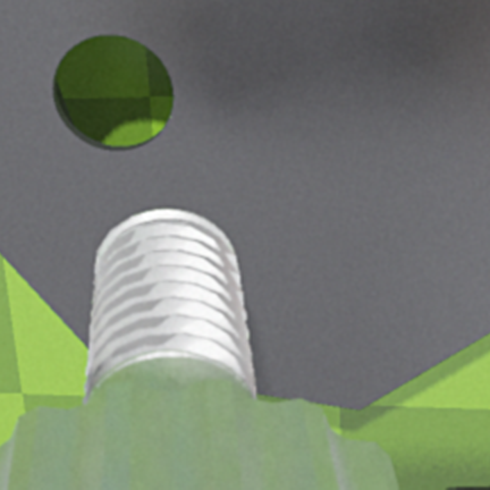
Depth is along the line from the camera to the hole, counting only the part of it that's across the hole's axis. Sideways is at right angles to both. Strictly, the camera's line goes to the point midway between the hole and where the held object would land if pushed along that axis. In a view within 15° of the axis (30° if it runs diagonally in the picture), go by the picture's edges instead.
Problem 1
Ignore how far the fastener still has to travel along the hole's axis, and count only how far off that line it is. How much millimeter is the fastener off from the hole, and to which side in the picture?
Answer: 18 mm to the right

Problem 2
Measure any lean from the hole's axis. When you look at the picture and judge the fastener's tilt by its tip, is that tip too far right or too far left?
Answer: The tip is too far left.

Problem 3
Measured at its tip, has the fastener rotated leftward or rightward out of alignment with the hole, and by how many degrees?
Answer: Leftward, 11°

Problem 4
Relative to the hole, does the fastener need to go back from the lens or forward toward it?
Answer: Forward toward the lens, 3 mm.
